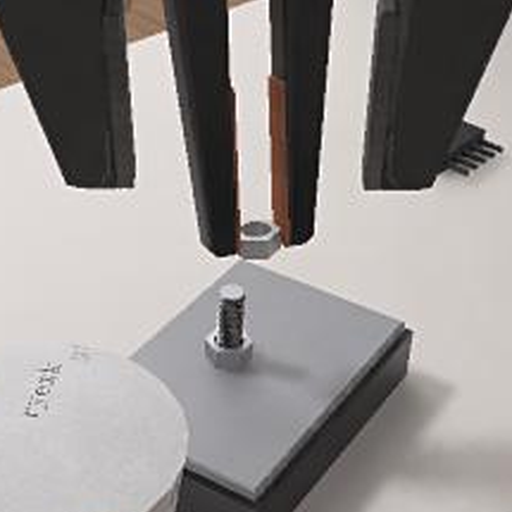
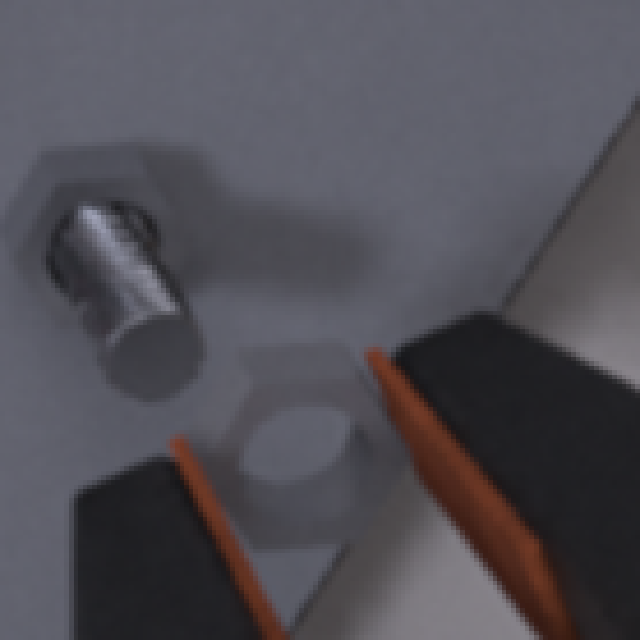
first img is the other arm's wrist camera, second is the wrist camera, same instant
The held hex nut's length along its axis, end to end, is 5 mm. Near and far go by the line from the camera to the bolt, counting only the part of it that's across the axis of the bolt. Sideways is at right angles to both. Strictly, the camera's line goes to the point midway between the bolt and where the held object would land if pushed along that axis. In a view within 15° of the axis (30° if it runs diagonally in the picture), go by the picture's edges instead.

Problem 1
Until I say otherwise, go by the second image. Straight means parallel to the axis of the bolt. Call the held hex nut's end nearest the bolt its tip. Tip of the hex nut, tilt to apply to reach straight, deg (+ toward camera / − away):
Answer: 5°
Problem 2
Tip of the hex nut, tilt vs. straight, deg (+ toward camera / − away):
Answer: -5°
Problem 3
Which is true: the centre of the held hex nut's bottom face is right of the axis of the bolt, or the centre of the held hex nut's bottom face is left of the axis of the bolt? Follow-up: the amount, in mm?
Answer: Right, 4.6 mm
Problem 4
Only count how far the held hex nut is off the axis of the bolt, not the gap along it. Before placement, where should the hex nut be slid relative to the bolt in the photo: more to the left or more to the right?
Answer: It should be slid more to the left.
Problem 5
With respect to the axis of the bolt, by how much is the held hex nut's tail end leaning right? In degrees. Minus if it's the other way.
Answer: -2
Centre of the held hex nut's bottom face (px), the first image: (255, 249)
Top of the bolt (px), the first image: (232, 291)
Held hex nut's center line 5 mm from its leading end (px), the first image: (255, 229)
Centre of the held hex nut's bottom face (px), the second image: (287, 424)
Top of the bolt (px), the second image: (155, 357)
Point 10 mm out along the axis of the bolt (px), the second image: (197, 442)
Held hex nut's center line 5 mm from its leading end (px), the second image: (306, 465)
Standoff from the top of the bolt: 11.0 mm
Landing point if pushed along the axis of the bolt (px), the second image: (236, 331)
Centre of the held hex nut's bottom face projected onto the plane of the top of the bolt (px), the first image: (252, 289)
